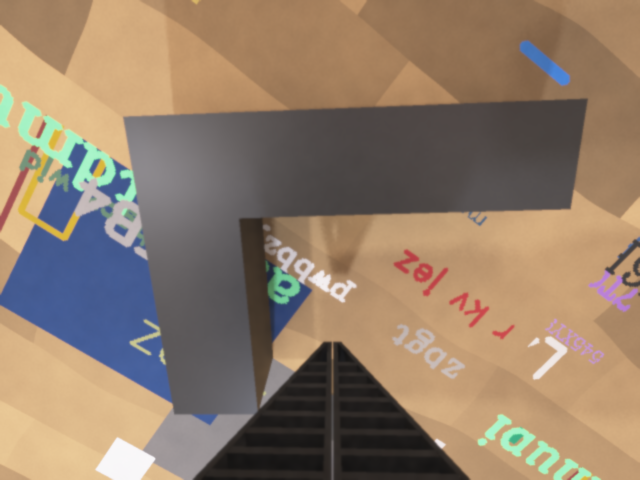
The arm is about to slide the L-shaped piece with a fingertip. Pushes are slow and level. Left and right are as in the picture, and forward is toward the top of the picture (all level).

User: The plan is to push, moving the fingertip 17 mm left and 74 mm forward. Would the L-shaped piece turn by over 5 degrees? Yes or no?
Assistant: No

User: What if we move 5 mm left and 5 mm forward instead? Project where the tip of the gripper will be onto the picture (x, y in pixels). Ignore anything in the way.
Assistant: (317, 340)

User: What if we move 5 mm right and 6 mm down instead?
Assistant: (347, 345)

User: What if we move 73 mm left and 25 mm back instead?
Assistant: (128, 412)

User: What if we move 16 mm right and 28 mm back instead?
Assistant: (377, 423)

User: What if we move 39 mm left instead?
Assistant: (216, 352)
